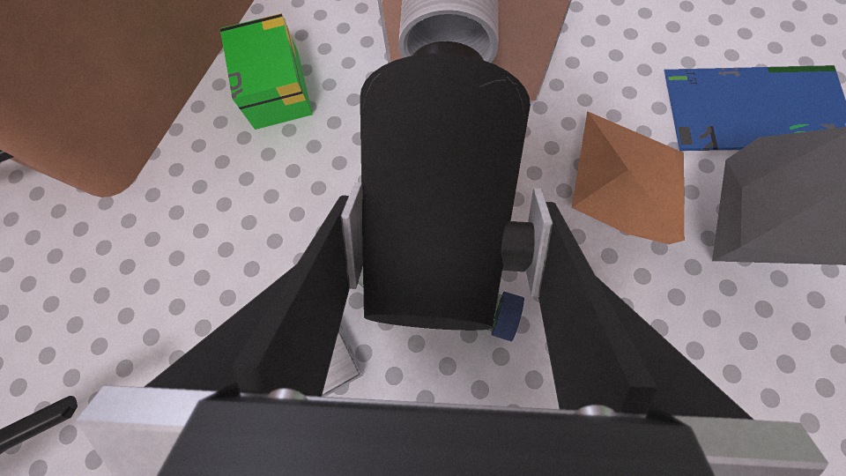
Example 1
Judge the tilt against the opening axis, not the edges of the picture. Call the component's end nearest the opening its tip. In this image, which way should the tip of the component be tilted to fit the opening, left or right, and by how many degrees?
Left, 2 degrees
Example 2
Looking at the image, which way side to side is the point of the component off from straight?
Right
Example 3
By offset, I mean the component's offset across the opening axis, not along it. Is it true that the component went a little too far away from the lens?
No
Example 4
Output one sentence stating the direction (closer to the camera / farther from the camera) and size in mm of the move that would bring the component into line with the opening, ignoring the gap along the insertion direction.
Move it 3.0 mm farther from the camera.
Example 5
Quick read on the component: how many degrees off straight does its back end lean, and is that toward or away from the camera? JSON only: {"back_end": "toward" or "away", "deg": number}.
{"back_end": "away", "deg": 2}
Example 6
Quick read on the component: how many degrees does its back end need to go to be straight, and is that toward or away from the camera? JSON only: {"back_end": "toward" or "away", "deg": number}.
{"back_end": "toward", "deg": 2}
